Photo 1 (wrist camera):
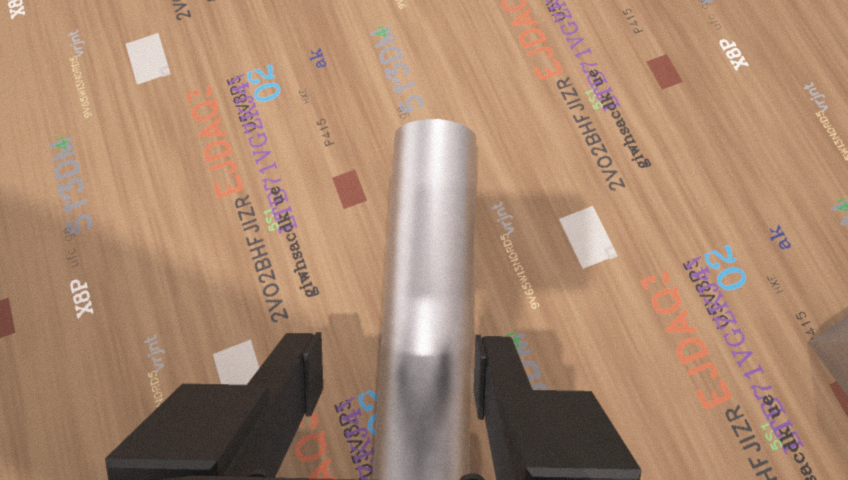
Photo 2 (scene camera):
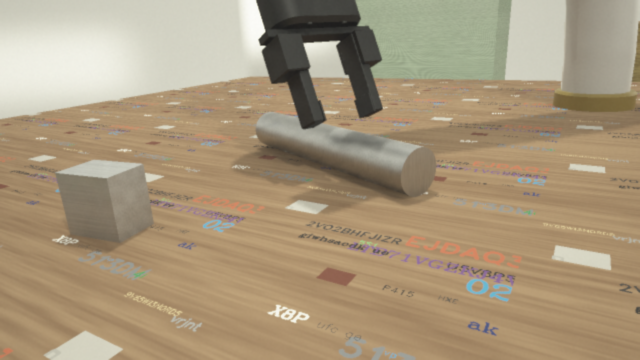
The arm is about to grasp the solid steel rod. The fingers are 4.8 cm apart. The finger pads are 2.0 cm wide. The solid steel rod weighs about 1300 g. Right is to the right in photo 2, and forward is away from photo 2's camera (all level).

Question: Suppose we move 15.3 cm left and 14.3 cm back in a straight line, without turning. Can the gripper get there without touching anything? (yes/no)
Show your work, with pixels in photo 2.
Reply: Path of the gripper's tip: (344, 119) to (45, 188)
Height above the table: 3.8 cm to 3.8 cm
After 12.4 cm, a finger hits the steel block at (143, 164).
Answer: no
